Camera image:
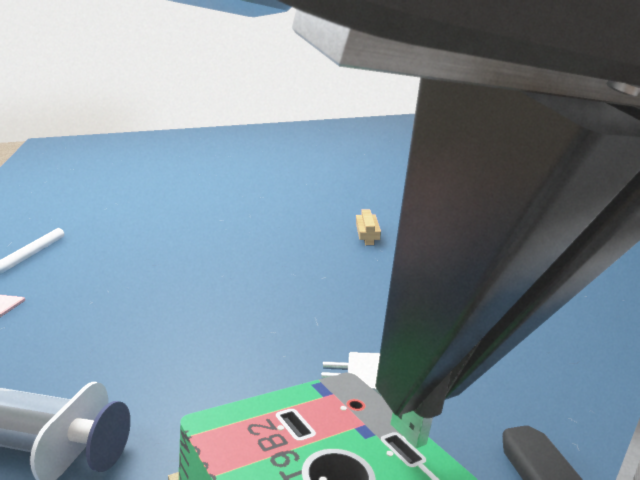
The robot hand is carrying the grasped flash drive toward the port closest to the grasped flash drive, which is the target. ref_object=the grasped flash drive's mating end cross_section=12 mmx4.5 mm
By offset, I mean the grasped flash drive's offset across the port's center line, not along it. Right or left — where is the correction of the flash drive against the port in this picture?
Left

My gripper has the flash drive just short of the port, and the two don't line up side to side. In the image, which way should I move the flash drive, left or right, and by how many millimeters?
Left, 1 mm

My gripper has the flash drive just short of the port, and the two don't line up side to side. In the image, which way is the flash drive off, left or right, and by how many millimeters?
Right, 1 mm

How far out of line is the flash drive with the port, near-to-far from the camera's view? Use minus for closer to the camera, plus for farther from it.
-3 mm

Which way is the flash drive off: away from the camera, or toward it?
toward
